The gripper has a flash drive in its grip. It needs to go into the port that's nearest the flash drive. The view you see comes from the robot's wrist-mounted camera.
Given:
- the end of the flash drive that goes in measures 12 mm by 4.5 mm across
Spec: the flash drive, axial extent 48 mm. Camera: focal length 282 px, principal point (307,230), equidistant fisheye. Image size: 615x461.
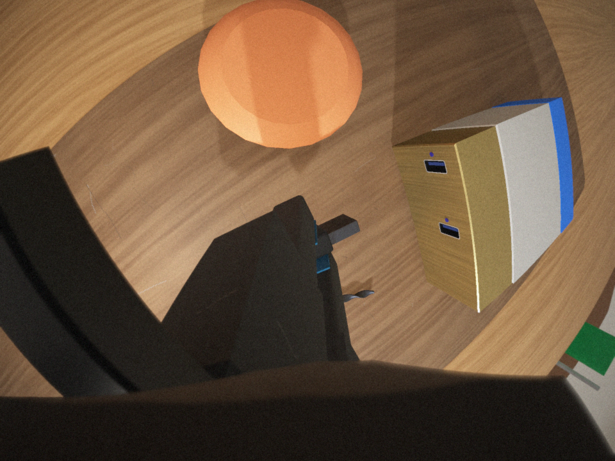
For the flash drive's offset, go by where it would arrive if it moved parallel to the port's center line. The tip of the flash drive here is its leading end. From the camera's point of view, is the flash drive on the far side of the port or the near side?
The far side

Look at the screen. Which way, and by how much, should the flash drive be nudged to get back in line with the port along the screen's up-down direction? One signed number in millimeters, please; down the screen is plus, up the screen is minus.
-5.0 mm

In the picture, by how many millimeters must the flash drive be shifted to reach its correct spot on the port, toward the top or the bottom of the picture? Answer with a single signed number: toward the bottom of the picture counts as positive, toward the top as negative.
-5.0 mm

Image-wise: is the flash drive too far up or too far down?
Too far down
